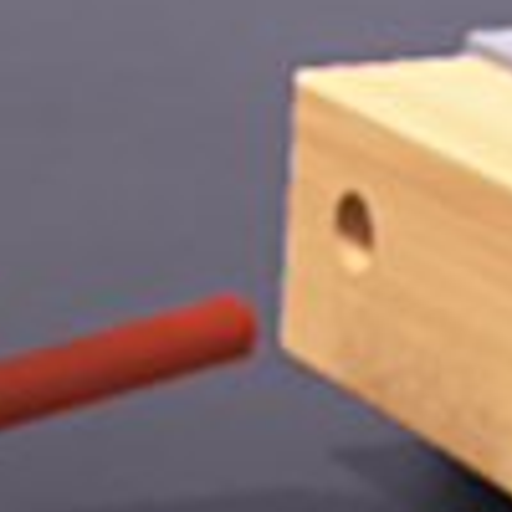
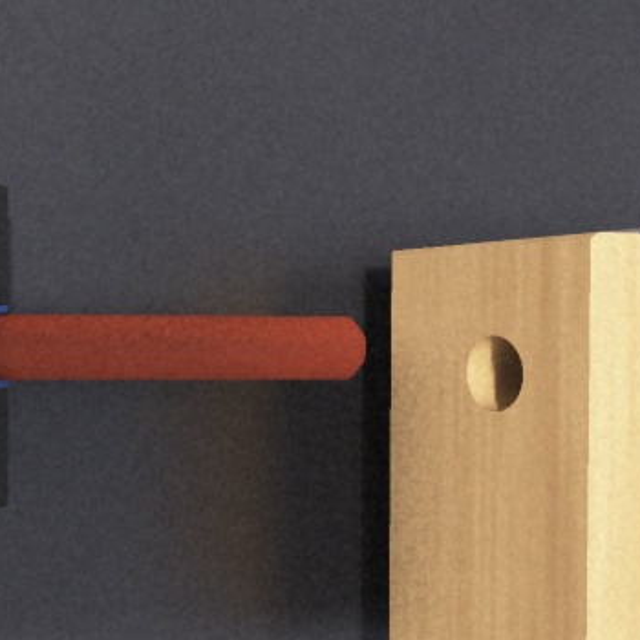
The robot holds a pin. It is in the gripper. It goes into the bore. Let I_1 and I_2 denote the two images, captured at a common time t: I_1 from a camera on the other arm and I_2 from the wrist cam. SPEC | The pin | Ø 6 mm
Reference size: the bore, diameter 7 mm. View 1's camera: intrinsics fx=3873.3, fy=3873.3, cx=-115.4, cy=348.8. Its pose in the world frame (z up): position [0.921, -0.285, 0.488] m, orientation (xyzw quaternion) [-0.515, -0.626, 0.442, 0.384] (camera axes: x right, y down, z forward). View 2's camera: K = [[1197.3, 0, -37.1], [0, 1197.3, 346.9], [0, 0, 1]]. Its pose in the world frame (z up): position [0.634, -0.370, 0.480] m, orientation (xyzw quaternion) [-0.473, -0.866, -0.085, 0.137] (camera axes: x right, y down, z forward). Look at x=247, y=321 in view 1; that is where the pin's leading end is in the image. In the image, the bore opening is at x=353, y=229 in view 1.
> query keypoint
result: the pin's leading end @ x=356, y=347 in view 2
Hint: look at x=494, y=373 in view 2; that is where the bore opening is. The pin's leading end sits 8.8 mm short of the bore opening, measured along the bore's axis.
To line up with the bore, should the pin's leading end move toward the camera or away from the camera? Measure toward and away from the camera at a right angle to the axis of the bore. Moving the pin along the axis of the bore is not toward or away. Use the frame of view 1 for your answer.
toward
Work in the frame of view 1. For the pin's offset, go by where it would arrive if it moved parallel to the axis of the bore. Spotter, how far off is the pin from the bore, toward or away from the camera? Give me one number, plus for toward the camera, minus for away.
-4.8 mm
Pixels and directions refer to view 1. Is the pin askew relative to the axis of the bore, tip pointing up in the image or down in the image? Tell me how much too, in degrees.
up, 10°
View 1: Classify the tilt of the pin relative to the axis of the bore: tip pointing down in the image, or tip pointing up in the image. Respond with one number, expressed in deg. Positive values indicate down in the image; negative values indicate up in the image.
-10
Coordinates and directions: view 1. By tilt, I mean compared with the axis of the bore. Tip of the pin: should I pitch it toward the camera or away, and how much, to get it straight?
Away, 4°
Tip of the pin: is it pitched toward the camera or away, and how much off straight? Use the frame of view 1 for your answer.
Toward, 4°
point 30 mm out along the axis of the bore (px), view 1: x=41, y=261
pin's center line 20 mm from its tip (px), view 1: x=41, y=382
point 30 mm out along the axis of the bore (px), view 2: x=203, y=377
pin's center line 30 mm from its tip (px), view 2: x=48, y=347
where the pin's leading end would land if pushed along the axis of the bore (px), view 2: x=432, y=347
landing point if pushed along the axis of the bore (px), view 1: x=335, y=312
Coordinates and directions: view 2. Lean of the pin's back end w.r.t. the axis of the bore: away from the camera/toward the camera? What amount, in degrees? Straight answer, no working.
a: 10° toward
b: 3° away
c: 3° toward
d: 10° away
d
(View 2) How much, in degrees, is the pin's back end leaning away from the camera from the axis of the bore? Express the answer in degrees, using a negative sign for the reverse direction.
10
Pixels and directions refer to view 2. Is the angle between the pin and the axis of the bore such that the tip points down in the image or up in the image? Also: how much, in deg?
down, 1°
